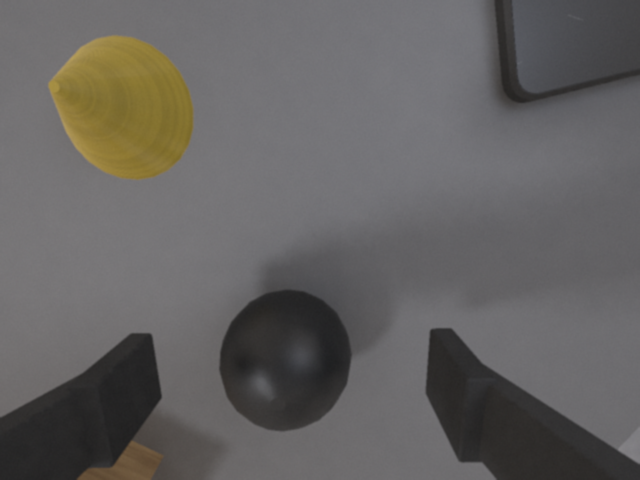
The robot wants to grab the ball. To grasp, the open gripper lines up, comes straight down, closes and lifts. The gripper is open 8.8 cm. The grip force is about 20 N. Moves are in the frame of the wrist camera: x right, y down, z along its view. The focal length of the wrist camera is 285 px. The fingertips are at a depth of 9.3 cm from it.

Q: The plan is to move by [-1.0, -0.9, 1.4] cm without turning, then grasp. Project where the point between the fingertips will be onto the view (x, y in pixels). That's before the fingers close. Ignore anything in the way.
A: [269, 324]

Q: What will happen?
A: It's held firmly, and lifts cleanly.

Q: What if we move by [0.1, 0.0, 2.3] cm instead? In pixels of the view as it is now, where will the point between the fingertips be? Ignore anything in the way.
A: [300, 339]

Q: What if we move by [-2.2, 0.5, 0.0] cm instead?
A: [224, 378]
